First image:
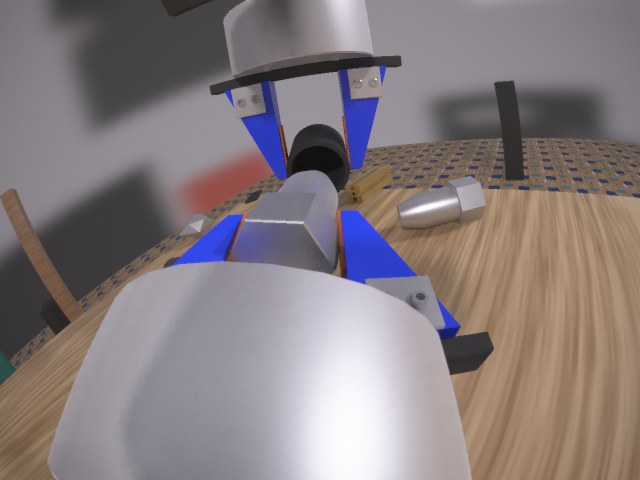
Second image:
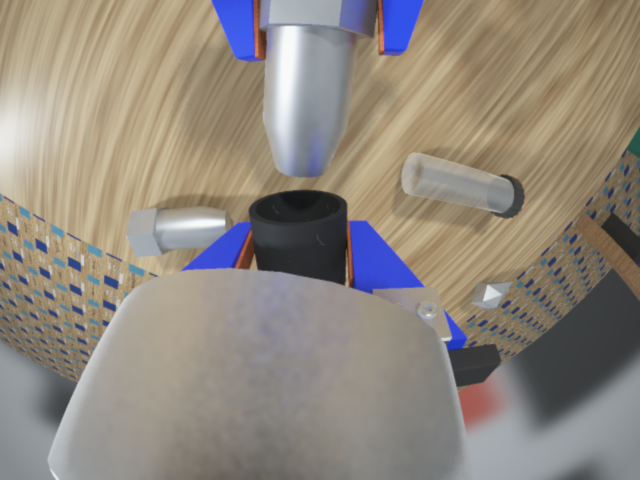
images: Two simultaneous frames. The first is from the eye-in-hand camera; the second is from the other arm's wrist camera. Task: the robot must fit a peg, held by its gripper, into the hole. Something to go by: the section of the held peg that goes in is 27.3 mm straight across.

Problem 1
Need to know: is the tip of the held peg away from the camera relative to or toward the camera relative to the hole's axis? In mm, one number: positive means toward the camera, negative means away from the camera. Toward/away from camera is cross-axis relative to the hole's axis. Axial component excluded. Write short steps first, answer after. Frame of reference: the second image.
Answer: The second image: tip at (301, 167), hole at (297, 204)
The first image: tip at (314, 186), hole at (317, 171)
Let g be the gap along the axis, d the offset away from the second image's camera, and s the offset to the right in the second image
s ≈ 2.1 mm
In the second image it looks 13.0 mm out along the axis: 0.94 g + 0.35 d = 13.0
In the first image it looks 7.7 mm out along the axis: 0.42 g + 0.87 d + 0.27 s = 7.7
Solving: g = 13.1 mm, d = 1.9 mm
So: -1.9

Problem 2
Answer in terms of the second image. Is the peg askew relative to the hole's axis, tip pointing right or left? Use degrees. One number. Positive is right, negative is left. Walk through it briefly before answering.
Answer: Tip at (301, 167)
50 mm back along its center line: (315, 18)
If it were straight, that would be at (296, 23)
The difference has a component of 17.8 px right
At about 3.25 px/mm, that's 17.8 / 3.25 = 5.5 mm
Its tail end leans asin(5.5 / 50) = 6° that way, so its tip points left
So: -6

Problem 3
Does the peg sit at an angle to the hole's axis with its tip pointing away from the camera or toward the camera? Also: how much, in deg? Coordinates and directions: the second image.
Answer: 9 deg away
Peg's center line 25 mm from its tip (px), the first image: (305, 207)
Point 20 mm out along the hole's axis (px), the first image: (317, 188)
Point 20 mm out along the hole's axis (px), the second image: (294, 149)
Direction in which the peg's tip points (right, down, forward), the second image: [-0.10, 0.81, 0.58]
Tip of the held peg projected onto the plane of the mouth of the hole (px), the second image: (303, 202)
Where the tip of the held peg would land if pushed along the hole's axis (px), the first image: (315, 175)

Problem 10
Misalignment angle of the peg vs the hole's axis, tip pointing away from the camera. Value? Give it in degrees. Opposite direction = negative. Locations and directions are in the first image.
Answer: 6

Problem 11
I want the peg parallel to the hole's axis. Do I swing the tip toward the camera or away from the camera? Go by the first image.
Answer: Toward
